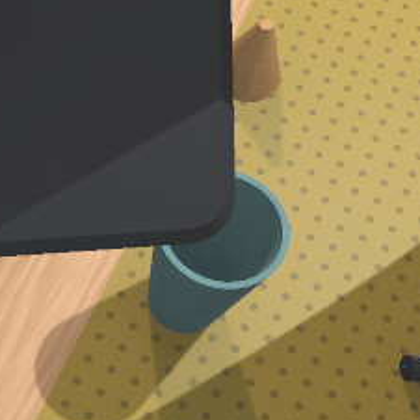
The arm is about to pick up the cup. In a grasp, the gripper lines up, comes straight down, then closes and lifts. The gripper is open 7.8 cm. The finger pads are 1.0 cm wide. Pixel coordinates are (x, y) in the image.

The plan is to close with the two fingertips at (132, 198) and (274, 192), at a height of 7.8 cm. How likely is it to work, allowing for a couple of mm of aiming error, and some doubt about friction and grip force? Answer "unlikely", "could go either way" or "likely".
could go either way
